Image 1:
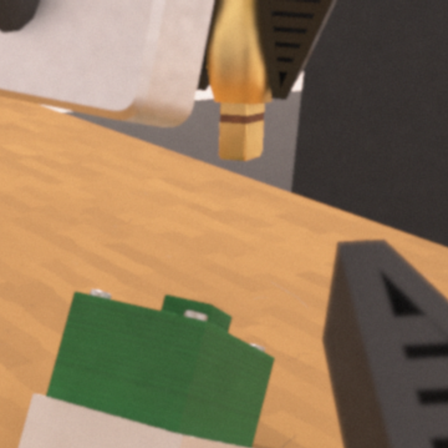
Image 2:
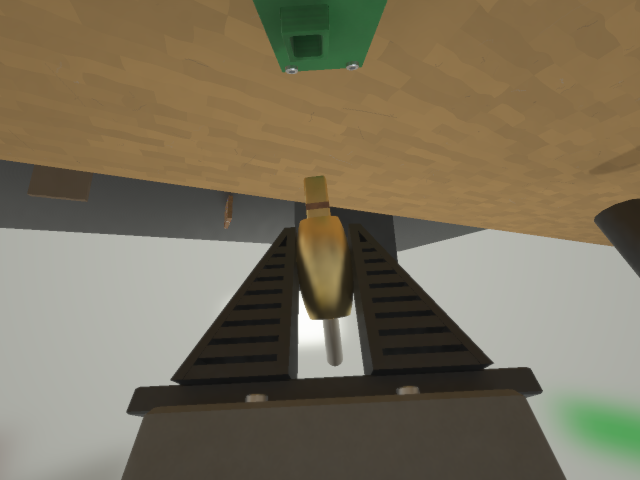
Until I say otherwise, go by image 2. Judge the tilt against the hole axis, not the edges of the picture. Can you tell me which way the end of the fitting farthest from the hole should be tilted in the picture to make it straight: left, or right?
Left

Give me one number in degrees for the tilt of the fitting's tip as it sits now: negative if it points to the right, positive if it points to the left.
+3°

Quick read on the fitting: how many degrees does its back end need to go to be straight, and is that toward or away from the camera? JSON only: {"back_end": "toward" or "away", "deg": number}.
{"back_end": "away", "deg": 25}

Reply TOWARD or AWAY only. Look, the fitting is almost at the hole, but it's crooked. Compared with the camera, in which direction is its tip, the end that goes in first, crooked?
AWAY

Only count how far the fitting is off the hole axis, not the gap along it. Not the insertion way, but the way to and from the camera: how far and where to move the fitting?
1.7 mm closer to the camera

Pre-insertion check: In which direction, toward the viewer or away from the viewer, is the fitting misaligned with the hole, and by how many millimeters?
Away from the viewer, 1.7 mm

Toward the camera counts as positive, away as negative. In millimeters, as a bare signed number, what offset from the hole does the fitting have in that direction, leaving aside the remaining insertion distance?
-1.7
